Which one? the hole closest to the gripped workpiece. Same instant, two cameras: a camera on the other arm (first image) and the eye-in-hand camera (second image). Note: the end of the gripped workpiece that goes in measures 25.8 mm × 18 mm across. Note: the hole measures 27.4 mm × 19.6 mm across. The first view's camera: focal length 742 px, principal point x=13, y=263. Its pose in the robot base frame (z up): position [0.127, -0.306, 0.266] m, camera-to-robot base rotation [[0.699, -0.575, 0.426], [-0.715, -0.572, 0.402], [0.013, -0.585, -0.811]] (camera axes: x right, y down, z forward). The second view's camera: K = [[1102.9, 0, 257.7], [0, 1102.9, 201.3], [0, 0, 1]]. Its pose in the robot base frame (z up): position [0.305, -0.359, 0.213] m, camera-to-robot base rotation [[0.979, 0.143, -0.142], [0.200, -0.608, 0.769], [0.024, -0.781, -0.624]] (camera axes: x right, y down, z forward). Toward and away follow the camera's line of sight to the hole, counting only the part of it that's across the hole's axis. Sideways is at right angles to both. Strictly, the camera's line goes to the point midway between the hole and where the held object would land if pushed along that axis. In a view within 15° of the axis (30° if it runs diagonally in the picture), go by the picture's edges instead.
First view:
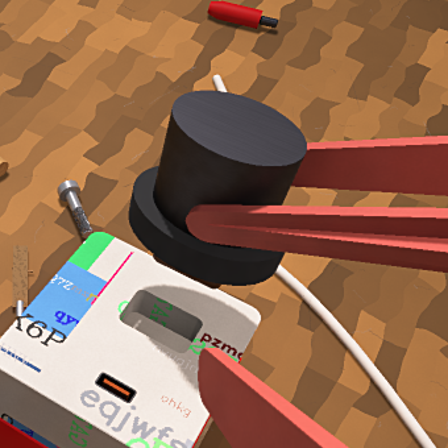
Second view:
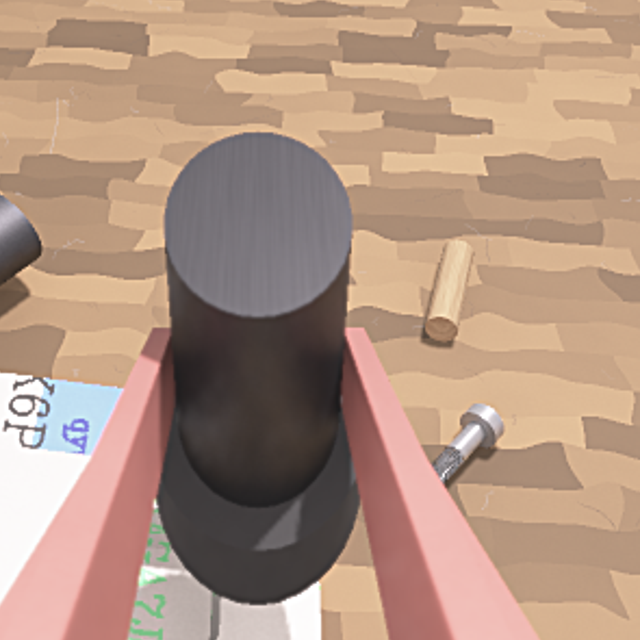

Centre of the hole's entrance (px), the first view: x=161, y=320
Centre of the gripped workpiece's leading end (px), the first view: x=194, y=258
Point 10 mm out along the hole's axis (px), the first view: x=167, y=303
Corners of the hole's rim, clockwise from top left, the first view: x=139, y=287, x=205, y=321, x=183, y=355, x=116, y=319
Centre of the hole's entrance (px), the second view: x=169, y=572
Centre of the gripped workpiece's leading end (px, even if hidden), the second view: x=258, y=508
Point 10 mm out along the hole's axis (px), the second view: x=176, y=541
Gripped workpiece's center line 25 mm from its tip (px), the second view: x=258, y=411
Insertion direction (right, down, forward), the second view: [-0.18, 0.77, 0.62]
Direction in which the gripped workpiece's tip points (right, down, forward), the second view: [0.00, 0.79, 0.62]
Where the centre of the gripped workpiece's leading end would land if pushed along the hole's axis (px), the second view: x=235, y=584
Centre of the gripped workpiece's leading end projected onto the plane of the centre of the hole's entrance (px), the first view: x=177, y=301
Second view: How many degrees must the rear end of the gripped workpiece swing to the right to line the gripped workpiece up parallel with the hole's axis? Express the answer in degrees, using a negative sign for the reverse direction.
10.0
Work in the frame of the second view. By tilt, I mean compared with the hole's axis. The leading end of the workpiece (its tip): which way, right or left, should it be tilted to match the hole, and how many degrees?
Left, 10.0°
